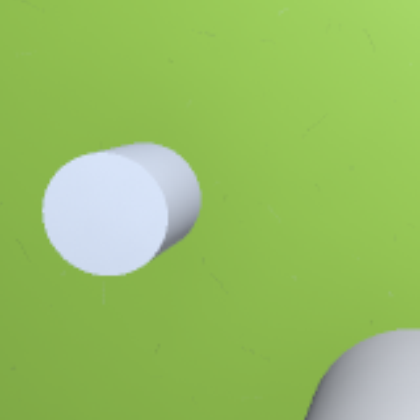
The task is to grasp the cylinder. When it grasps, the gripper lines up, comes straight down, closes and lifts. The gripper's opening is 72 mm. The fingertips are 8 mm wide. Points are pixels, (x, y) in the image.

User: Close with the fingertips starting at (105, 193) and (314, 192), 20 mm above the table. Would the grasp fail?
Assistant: Yes.
